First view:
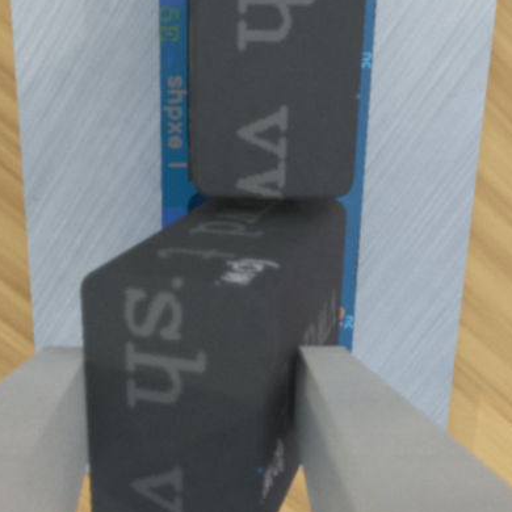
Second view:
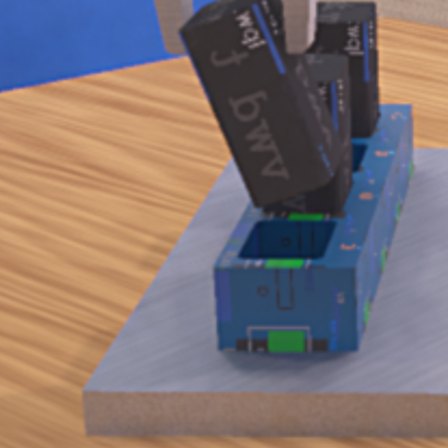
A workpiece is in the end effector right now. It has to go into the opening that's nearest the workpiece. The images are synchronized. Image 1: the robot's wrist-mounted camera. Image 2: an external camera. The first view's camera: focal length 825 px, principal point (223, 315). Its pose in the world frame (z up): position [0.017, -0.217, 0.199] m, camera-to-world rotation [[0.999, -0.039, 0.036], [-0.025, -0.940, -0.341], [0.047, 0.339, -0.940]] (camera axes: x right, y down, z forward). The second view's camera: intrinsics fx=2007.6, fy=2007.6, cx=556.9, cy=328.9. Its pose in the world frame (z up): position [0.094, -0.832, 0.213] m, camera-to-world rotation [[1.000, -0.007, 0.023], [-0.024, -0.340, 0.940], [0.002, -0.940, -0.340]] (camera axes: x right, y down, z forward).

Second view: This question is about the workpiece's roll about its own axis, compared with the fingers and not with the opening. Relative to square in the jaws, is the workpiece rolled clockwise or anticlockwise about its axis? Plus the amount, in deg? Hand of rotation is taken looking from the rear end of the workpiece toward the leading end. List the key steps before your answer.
Across its leading end, its midline runs from (265, 192) to (337, 166)
Square in the fingers, that would run from (265, 192) to (337, 166)
So it's rolled about 0°
Final answer: 0°

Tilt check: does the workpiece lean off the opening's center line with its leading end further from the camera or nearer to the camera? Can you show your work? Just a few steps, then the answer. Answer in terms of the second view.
If it were straight, the workpiece would be seen about 74° from end-on
It's seen about 78° from end-on
Its rear end leans 78 - 74 = 4° further from the camera, so its leading end points nearer to the camera
Final answer: Nearer

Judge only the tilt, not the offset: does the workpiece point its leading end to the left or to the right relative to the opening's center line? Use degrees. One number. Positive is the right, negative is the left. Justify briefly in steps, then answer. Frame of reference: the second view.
Leading end at (301, 179)
50 mm back along its center line: (233, 19)
If it were straight, that would be at (294, 8)
The difference has a component of 61.6 px to the left
At about 3.57 px/mm, that's 61.6 / 3.57 = 17.3 mm
Its rear end leans asin(17.3 / 50) = 20° that way, so its leading end points to the right
Final answer: 20

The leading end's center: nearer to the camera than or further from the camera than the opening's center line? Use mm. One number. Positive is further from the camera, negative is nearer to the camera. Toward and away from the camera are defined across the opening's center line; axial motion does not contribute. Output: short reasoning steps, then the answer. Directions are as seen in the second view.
The second view: leading end at (301, 179), opening at (288, 239)
The first view: leading end at (277, 296), opening at (248, 285)
Let g be the gap along the axis, d the offset away from the second view's camera, and s the offset to the right in the second view
s ≈ 4.5 mm
In the second view it looks 17.2 mm out along the axis: 0.96 g + 0.3 d = 17.2
In the first view it looks 3.2 mm out along the axis: 0.31 g - 0.94 d + 0.1 s = 3.2
Solving: g = 17.1 mm, d = 2.7 mm
Final answer: 2.7

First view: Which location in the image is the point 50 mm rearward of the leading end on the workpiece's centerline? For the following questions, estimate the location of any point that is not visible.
(182, 410)

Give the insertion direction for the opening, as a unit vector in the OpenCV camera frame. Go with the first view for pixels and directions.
[-0.05, -0.34, 0.94]

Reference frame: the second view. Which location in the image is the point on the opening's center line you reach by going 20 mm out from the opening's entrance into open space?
(285, 173)

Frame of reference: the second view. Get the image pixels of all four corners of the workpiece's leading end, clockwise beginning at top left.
(275, 175), (344, 150), (329, 183), (255, 210)

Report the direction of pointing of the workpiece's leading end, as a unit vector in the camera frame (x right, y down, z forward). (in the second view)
[0.35, 0.88, 0.31]

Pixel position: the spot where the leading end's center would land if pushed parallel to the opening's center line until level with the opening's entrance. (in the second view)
(303, 235)

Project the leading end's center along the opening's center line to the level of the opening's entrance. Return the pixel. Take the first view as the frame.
(268, 269)
